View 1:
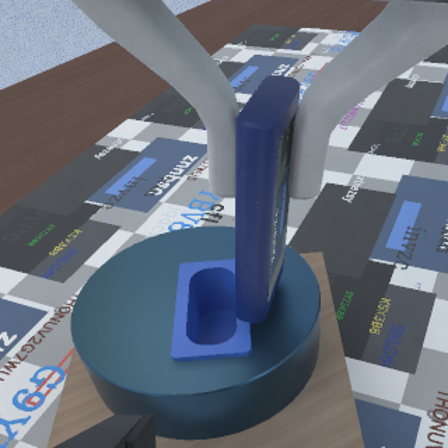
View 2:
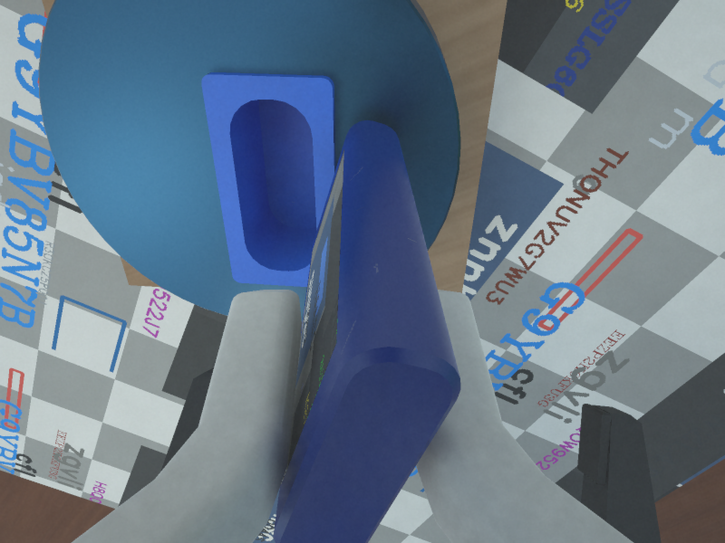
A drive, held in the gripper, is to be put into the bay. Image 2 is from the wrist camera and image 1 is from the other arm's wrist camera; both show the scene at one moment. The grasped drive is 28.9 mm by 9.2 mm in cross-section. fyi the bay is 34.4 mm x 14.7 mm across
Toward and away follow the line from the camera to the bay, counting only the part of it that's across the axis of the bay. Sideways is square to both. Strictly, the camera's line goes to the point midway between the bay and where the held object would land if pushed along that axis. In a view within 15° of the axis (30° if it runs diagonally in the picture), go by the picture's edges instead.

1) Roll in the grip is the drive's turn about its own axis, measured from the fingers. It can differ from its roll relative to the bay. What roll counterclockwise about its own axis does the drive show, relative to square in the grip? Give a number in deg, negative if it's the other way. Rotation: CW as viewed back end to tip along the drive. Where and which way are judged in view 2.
-17
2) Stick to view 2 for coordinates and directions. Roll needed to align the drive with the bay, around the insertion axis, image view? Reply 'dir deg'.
ccw 17
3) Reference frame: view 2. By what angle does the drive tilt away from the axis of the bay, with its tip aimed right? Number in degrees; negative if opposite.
-6
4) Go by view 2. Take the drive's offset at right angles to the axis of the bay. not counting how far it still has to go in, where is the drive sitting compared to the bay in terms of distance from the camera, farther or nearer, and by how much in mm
nearer, 6.7 mm
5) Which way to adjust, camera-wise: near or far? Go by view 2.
Far.
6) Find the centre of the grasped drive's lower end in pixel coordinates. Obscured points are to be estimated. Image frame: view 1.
(260, 291)
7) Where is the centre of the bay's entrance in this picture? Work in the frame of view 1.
(212, 303)
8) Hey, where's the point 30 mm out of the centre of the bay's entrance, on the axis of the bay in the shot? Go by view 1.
(196, 217)
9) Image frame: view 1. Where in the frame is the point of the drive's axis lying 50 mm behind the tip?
(269, 125)
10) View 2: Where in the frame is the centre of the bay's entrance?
(276, 194)
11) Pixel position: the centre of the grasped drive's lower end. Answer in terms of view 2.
(353, 198)
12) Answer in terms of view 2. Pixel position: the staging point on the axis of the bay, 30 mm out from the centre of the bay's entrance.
(223, 283)
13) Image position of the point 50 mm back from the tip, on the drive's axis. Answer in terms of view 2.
(354, 422)
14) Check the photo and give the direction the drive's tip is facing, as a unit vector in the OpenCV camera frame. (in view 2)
[-0.02, -0.55, 0.84]
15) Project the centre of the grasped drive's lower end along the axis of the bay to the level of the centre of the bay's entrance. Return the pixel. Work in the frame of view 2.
(354, 193)
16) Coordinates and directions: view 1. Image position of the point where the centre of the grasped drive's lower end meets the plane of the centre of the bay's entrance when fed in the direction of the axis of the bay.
(260, 297)
